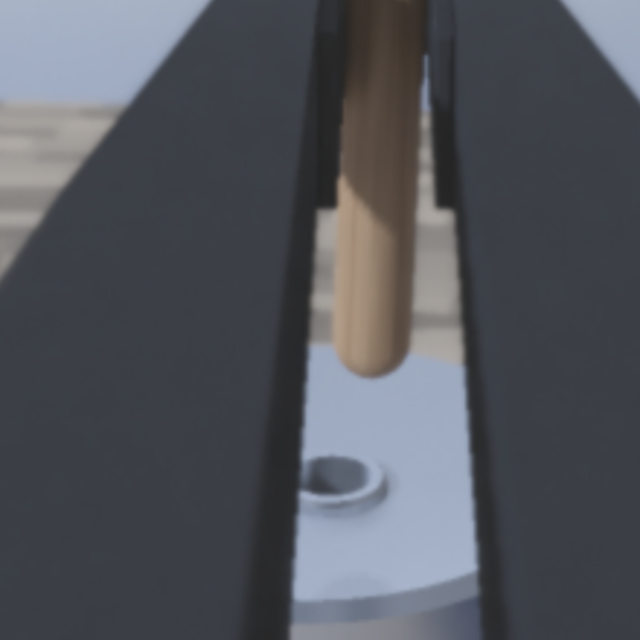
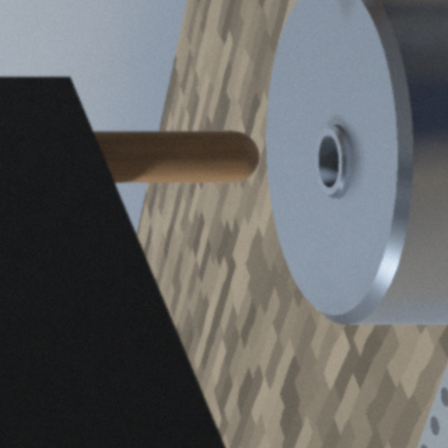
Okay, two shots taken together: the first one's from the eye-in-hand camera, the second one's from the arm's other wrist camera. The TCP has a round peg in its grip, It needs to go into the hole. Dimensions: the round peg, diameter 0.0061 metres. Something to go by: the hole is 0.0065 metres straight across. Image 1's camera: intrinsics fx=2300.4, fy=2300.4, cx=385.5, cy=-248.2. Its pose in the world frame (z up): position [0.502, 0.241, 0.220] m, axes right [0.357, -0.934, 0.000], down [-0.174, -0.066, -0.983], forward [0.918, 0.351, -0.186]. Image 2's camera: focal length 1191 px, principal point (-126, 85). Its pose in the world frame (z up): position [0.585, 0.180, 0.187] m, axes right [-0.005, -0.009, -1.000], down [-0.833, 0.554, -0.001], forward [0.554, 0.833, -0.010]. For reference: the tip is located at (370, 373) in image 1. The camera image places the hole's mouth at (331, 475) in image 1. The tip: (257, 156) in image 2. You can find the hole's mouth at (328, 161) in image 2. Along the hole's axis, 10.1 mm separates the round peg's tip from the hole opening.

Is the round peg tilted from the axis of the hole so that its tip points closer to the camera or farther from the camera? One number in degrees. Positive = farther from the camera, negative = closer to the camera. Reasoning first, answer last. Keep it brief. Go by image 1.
If it were straight, the round peg would be seen about 64° from end-on
It's seen about 61° from end-on
Its rear end leans 64 - 61 = 3° closer to the camera, so its tip points farther from the camera
=> 3
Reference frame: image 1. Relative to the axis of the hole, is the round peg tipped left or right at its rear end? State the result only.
right
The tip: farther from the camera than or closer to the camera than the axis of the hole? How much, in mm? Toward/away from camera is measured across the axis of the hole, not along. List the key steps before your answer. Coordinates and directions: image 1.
Image 1: tip at (370, 373), hole at (331, 475)
Image 2: tip at (257, 156), hole at (328, 161)
Let g be the gap along the axis, d the offset away from image 1's camera, and s the offset to the right in image 1
s ≈ 3.1 mm
In image 1 it looks 7.5 mm out along the axis: 0.88 g + 0.47 d = 7.5
In image 2 it looks -0.6 mm across the axis (down is positive): -0.62 d - 0.79 s = -0.6
Solving: g = 10.1 mm, d = -3.0 mm
=> 3.0 mm closer
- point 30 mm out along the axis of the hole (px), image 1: (329, 115)
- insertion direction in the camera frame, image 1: [0.00, 0.98, 0.19]
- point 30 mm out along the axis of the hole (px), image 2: (83, 161)
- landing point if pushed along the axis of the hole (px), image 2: (342, 156)
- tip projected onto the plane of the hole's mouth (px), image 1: (371, 494)
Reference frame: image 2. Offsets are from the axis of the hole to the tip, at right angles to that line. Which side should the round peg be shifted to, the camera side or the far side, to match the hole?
The far side, 4.3 mm.
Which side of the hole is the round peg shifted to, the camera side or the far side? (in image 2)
The camera side, 4.3 mm.
